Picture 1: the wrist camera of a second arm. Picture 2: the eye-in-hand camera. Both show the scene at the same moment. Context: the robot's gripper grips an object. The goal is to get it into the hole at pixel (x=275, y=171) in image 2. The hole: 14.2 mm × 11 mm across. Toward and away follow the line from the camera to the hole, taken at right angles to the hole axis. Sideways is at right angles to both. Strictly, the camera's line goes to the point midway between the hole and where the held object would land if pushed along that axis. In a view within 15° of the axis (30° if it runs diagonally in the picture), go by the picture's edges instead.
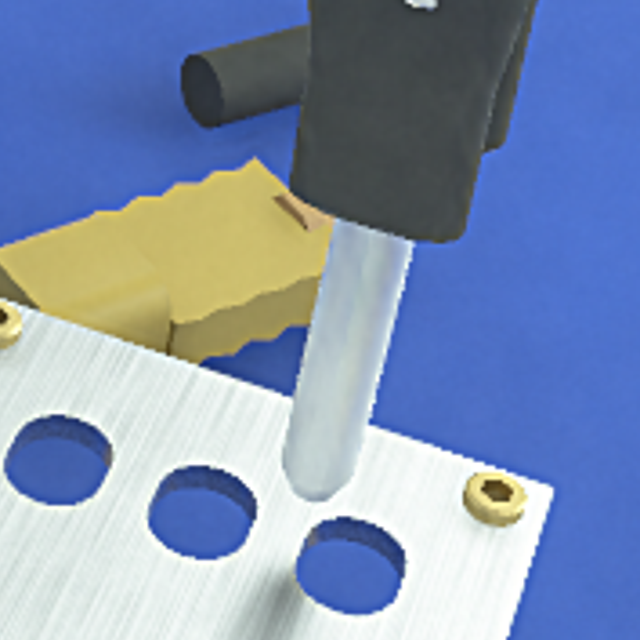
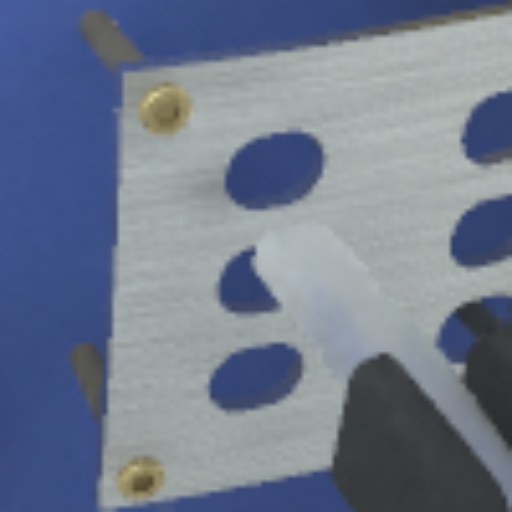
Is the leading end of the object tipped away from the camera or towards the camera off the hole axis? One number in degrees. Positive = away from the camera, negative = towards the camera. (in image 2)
0

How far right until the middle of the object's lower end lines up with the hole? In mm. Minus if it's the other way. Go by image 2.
5.0

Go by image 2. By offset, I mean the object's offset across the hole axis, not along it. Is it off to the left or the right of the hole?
left

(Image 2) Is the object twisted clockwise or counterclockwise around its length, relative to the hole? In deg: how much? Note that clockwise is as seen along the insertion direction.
Counterclockwise, 3°

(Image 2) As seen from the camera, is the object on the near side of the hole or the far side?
far
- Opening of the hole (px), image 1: x=351, y=565
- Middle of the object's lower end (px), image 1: x=314, y=480
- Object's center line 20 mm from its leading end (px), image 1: x=348, y=339
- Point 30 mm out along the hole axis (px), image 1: x=406, y=356
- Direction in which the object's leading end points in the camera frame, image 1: [-0.05, 0.80, 0.60]
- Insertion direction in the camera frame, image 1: [-0.05, 0.80, 0.60]
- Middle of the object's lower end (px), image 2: x=282, y=238
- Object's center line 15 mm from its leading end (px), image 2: x=326, y=291
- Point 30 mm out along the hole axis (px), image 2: x=367, y=270
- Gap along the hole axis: 8.2 mm
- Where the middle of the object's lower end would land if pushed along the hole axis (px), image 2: x=260, y=212
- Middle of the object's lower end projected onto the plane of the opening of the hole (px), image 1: x=300, y=535
